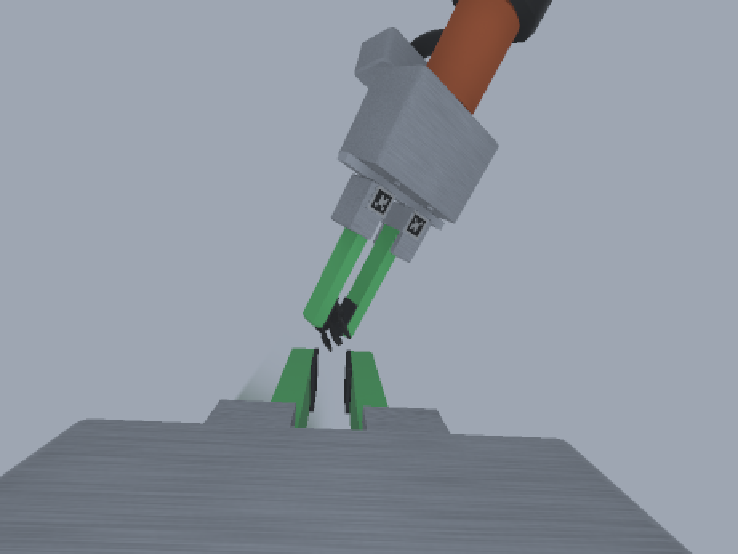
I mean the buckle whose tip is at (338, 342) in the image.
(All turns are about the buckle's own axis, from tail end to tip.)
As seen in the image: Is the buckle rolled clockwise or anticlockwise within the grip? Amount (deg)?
clockwise, 23°
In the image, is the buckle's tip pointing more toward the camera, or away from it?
toward
